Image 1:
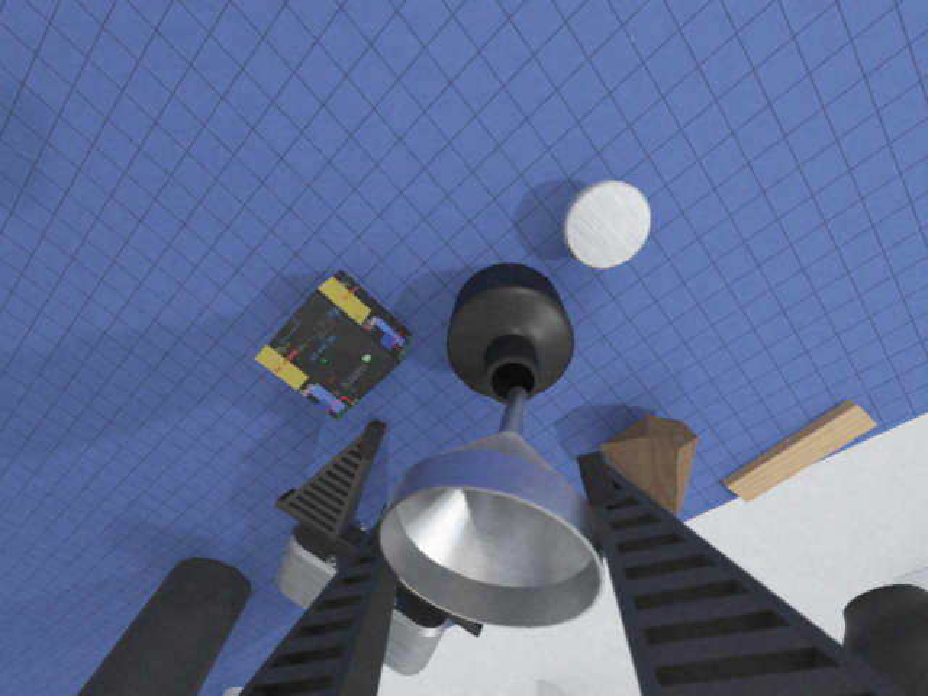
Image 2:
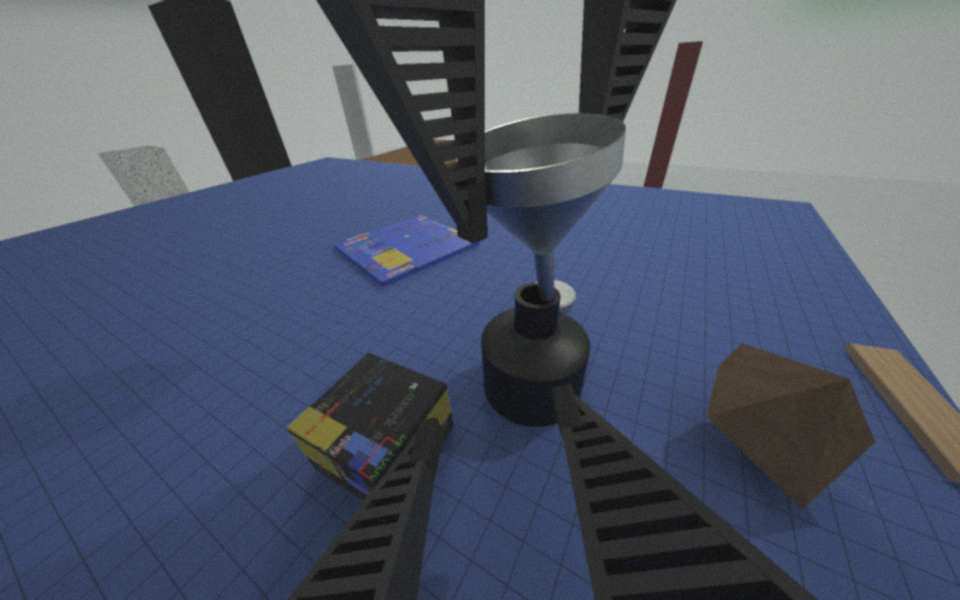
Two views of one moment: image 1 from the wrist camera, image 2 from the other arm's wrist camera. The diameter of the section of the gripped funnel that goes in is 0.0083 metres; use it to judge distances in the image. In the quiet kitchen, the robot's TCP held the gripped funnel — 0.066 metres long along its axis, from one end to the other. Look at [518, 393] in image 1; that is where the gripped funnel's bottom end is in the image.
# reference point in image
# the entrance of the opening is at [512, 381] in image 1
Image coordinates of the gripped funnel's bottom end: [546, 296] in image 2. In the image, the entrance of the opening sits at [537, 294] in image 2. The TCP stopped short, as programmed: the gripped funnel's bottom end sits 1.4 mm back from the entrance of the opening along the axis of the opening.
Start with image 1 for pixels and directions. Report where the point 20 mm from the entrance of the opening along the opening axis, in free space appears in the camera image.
[515, 414]
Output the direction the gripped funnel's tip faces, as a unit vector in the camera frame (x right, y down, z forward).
[0.21, -0.50, 0.84]
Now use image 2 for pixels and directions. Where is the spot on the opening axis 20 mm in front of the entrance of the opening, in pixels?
[540, 255]
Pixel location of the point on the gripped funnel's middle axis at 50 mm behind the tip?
[539, 188]
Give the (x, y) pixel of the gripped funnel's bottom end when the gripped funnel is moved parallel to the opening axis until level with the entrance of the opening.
[546, 298]
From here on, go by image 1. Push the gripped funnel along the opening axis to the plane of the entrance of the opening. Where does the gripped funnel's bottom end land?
[518, 391]
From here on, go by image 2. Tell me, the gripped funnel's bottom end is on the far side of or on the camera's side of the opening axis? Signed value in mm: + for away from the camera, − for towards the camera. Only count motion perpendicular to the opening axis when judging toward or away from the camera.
-3
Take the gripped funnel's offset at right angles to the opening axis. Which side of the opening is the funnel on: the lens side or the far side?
the lens side
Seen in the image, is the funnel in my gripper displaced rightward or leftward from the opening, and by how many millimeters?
Rightward, 4 mm
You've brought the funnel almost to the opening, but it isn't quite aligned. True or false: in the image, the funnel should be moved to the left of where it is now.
True
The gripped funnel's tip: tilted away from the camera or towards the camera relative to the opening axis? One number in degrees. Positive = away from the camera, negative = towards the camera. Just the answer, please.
7
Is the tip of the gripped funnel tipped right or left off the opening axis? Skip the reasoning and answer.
Right
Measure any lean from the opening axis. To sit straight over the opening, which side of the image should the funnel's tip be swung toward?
Left
